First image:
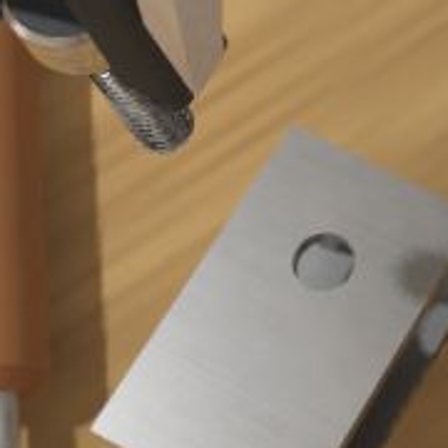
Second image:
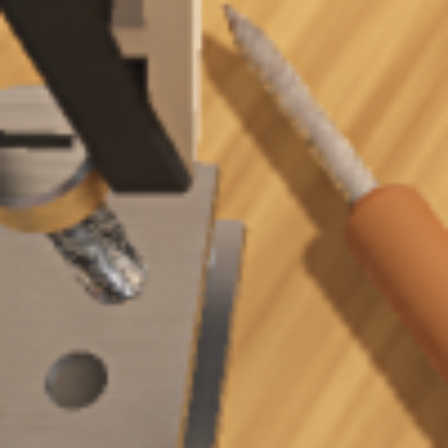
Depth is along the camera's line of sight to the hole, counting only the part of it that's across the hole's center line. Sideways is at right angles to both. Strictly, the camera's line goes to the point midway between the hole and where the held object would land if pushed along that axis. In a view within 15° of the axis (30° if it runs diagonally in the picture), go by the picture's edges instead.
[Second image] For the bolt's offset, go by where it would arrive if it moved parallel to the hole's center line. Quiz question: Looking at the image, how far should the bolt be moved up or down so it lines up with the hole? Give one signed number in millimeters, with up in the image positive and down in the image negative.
-0.7 mm
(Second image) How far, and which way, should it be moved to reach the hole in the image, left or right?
11.8 mm left
